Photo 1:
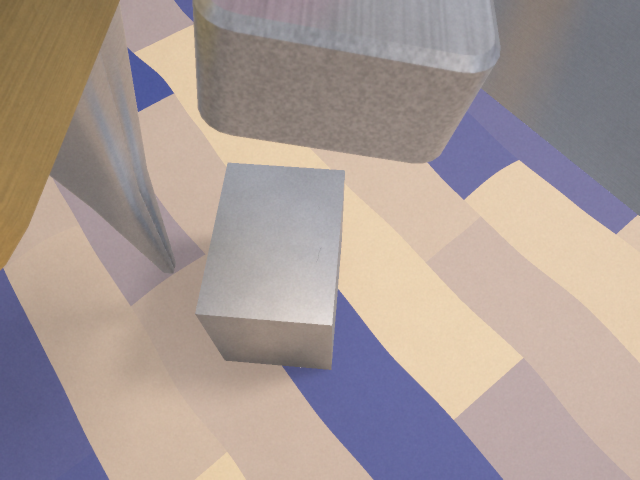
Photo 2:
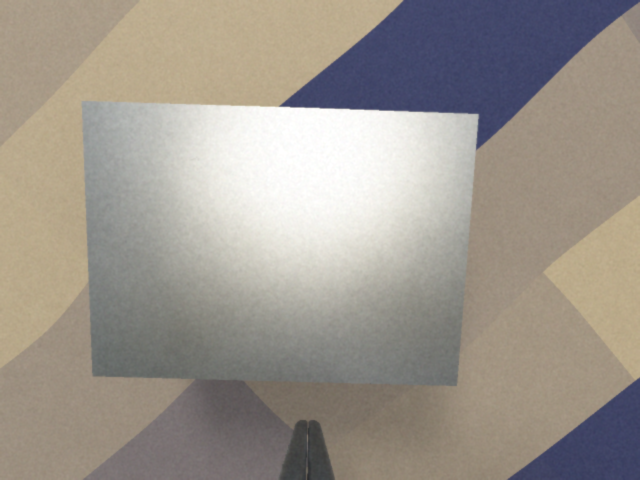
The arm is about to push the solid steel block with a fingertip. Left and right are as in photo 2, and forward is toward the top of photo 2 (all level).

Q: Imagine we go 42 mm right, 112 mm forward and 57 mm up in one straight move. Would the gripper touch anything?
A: Yes
